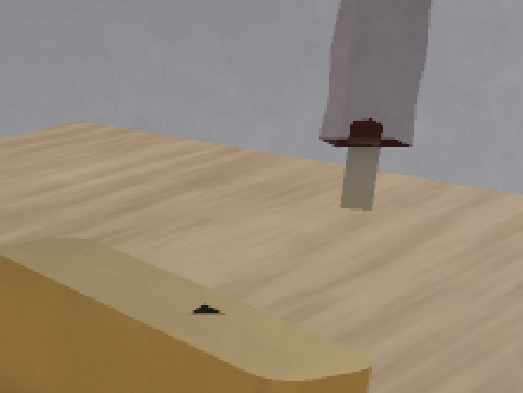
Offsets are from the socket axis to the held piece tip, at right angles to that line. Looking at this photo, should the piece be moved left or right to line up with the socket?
It should be moved left.
